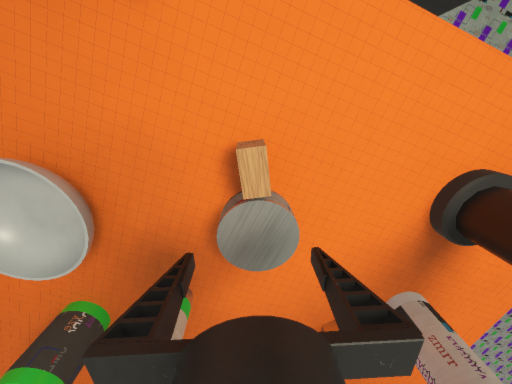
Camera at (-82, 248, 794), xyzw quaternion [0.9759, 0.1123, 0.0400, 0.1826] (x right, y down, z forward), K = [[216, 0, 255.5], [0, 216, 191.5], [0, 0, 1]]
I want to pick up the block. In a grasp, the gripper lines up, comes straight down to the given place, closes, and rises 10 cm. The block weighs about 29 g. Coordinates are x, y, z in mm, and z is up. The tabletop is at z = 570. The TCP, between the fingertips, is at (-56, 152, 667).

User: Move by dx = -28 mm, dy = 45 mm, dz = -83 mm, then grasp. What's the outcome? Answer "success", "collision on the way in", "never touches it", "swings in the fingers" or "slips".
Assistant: success

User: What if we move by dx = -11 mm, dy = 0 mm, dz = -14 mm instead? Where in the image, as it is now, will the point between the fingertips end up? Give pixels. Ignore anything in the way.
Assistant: (239, 243)

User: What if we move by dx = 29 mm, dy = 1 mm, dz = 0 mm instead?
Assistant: (292, 262)

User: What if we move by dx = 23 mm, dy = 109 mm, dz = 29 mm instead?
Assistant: (364, 105)

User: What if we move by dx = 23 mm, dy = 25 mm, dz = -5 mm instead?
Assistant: (293, 228)

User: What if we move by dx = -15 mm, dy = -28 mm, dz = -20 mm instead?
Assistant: (227, 265)

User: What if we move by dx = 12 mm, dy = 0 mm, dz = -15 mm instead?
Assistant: (267, 247)

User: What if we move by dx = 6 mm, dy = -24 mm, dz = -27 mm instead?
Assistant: (252, 260)

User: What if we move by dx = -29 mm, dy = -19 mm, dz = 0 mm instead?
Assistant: (208, 271)
